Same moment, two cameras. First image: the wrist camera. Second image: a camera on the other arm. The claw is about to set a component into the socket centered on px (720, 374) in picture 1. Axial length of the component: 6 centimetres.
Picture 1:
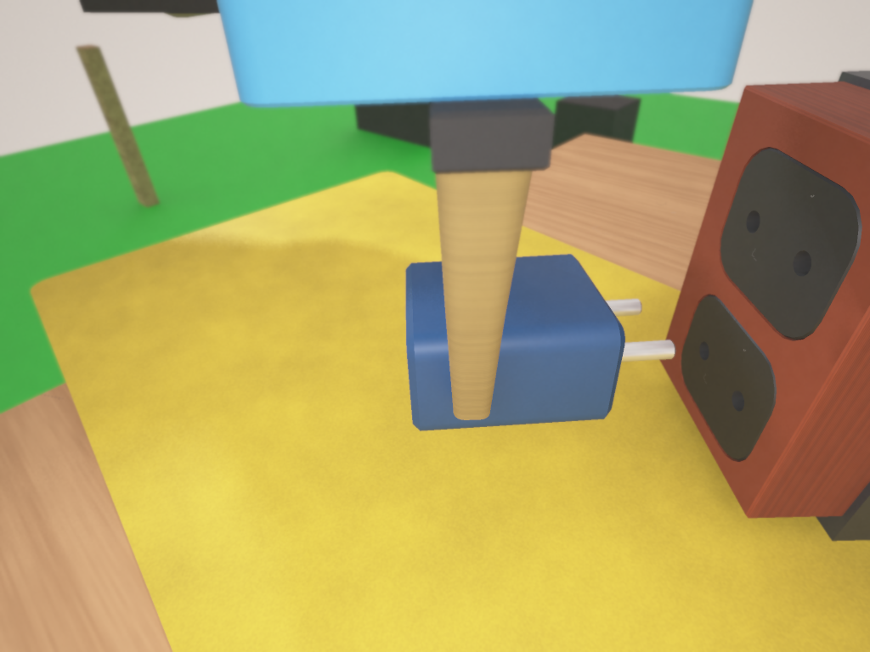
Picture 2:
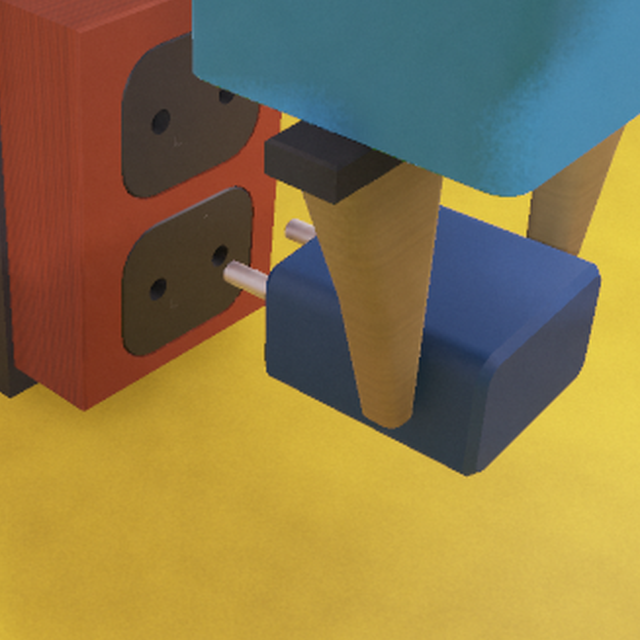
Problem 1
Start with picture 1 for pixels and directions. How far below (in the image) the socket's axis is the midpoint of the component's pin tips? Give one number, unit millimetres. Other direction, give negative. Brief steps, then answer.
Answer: Tip at (654, 326), socket at (720, 374)
Gap along the axis ≈ 19.9 mm
Pushed straight in, it lands at (736, 324)
Its miss has a component of 49.6 px up in the image
Scale that way ≈ 3.98 px/mm
Offset = 49.6 / 3.98 = 12.5 mm
Answer: -12.5
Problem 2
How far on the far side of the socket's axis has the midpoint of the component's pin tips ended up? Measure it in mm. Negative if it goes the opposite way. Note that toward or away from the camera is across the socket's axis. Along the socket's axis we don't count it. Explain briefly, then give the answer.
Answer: Picture 1: tip at (654, 326), socket at (720, 374)
Picture 2: tip at (259, 248), socket at (189, 272)
Let g be the gap along the axis, d the offset away from picture 1's camera, and s the offset downward in picture 1
s ≈ -12.5 mm
In picture 1 it looks 13.0 mm out along the axis: 0.88 g + 0.48 d + 0.02 s = 13.0
In picture 2 it looks -10.5 mm across the axis (down is positive): 0.99 d + 0.15 s = -10.5
Solving: g = 19.8 mm, d = -8.7 mm
Answer: -8.7
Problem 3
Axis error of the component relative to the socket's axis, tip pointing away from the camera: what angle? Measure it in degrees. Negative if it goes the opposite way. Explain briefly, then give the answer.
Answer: If it were straight, the component would be seen about 67° from end-on
It's seen about 65° from end-on
Its back end leans 67 - 65 = 2° closer to the camera, so its tip points farther from the camera
Answer: 2
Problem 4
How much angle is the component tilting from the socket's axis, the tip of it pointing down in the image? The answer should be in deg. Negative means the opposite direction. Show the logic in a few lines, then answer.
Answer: Tip at (654, 326)
50 mm back along its center line: (450, 339)
If it were straight, that would be at (450, 332)
The difference has a component of 6.6 px down in the image
At about 4.09 px/mm, that's 6.6 / 4.09 = 1.6 mm
Its back end leans asin(1.6 / 50) = 2° that way, so its tip points up in the image
Answer: -2
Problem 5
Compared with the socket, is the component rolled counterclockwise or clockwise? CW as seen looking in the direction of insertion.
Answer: counterclockwise
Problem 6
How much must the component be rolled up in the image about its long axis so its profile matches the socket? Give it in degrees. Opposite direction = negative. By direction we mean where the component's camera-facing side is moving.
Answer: -4
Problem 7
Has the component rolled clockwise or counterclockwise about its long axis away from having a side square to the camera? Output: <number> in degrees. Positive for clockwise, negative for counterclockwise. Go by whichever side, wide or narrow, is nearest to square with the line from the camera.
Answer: 35
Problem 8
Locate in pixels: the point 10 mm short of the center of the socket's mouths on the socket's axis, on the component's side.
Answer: (681, 375)
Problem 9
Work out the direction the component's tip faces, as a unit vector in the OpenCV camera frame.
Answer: [1.00, -0.06, 0.02]
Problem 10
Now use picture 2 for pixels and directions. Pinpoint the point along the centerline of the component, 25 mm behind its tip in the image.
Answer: (366, 296)
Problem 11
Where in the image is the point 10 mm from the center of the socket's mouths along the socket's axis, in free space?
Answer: (224, 290)
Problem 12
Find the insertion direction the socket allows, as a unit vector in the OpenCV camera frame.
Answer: [-0.68, -0.41, 0.61]
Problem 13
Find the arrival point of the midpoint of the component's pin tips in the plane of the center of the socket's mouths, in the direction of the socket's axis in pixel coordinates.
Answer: (186, 212)
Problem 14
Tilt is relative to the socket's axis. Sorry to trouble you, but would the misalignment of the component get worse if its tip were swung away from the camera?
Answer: No
